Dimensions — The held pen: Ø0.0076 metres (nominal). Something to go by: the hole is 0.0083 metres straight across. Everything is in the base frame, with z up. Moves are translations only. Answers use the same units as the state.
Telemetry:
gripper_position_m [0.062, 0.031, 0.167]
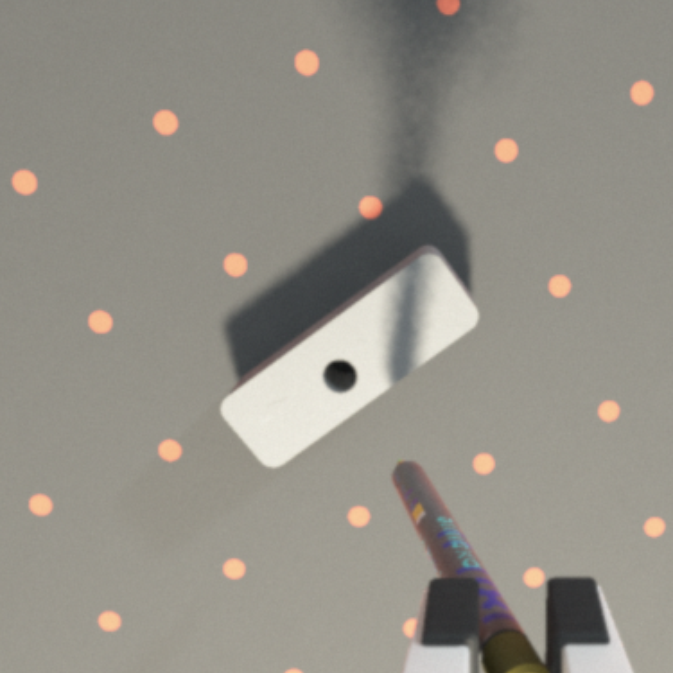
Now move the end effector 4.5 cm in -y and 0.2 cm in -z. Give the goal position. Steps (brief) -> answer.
Now at [0.062, 0.031, 0.167]
Move by [0.000, -0.045, -0.002]
x: 0.062 + 0.000 = 0.062
y: 0.031 - 0.045 = -0.014
z: 0.167 - 0.002 = 0.165
=> [0.062, -0.014, 0.165]
